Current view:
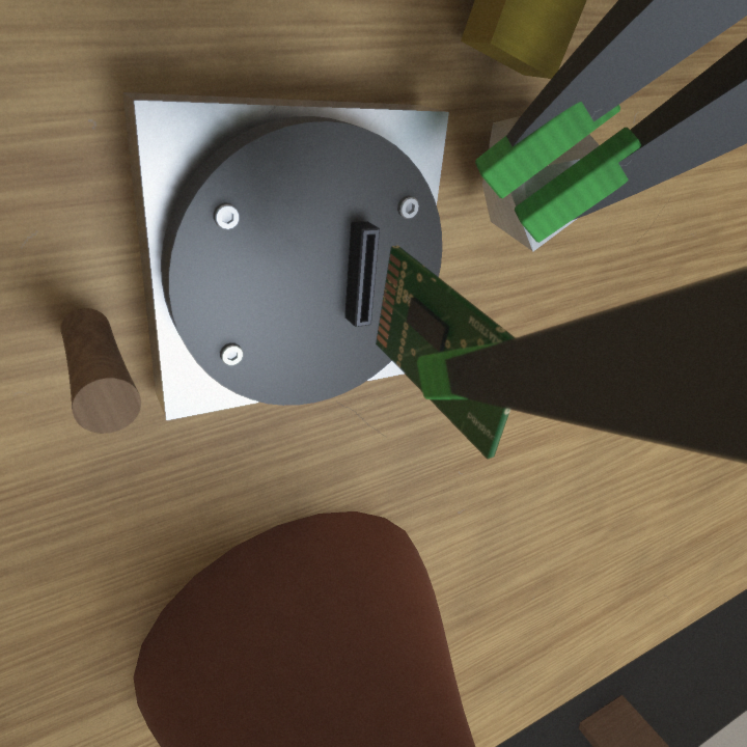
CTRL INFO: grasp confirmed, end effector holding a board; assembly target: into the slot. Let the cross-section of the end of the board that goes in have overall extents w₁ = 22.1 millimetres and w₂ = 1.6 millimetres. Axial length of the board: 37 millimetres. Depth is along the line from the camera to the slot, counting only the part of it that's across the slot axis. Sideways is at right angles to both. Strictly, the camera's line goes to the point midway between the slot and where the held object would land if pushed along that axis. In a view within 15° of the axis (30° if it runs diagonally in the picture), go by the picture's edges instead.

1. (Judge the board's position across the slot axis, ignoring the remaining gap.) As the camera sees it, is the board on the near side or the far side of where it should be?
the near side
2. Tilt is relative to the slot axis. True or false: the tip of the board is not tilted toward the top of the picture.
False
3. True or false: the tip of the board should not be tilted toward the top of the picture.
True
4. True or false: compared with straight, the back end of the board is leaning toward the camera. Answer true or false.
false
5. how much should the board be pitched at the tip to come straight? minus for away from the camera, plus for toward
-7°
